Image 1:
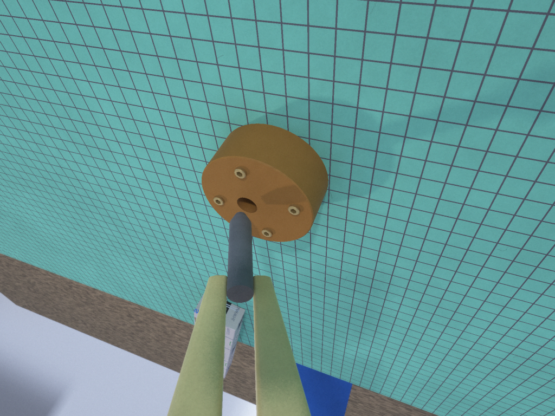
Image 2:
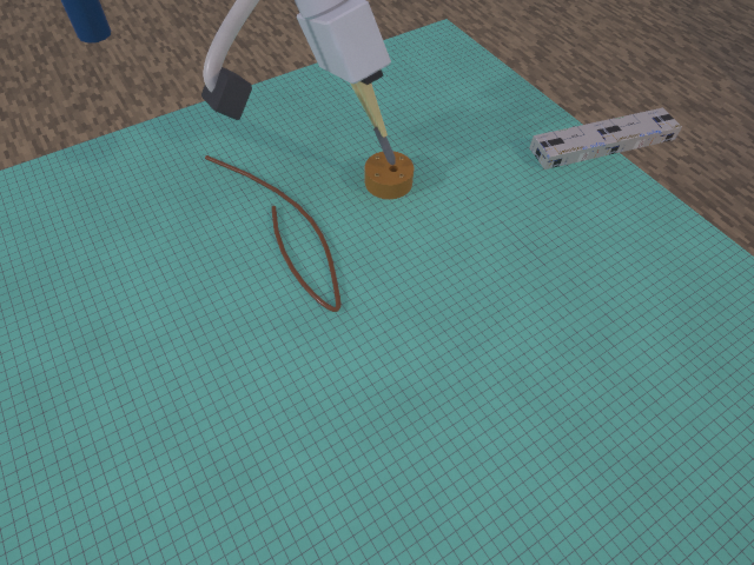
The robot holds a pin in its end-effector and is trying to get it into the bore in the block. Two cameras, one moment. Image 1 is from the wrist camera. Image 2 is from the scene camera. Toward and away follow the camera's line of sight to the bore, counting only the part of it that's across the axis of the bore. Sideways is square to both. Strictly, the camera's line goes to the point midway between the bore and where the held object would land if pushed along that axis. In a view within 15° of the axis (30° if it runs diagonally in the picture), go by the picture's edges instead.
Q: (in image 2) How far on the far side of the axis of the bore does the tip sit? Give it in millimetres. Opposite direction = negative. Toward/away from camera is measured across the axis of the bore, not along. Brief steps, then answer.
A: Image 2: tip at [393, 163], bore at [393, 168]
Image 1: tip at [240, 216], bore at [247, 205]
Let g be the gap along the axis, d the offset away from image 2's camera, and s the offset to the right in image 2
s ≈ -0.6 mm
In image 2 it looks 5.1 mm out along the axis: 0.73 g + 0.68 d = 5.1
In image 1 it looks -0.1 mm across the axis (right is positive): 0.99 d - 0.16 s = -0.1
Solving: g = 7.2 mm, d = -0.2 mm
So: -0.2

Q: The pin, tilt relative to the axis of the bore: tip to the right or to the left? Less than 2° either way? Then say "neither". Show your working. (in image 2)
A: Tip at [393, 163]
30 mm back along its center line: [382, 138]
If it were straight, that would be at [394, 141]
The difference has a component of 12.2 px to the left
At about 0.98 px/mm, that's 12.2 / 0.98 = 12.4 mm
Its rear end leans asin(12.4 / 30) = 24° that way, so its tip points to the right
So: right

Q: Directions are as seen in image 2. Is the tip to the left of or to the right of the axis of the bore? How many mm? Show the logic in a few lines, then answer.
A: Tip at [393, 163], bore at [393, 168]
Gap along the axis ≈ 7.1 mm
Pushed straight in, it lands at [393, 168]
Its miss has a component of 0.6 px to the left
Scale that way ≈ 0.94 px/mm
Offset = 0.6 / 0.94 = 0.6 mm
So: left, 0.6 mm

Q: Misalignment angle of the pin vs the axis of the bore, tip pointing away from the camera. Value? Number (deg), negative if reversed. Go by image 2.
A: -16
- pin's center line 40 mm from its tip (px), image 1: [240, 287]
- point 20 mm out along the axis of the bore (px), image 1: [227, 239]
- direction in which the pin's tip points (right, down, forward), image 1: [-0.07, -0.61, 0.79]
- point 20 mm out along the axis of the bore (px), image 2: [394, 154]
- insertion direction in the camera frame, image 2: [-0.02, 0.57, 0.82]
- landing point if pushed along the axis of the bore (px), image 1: [247, 204]
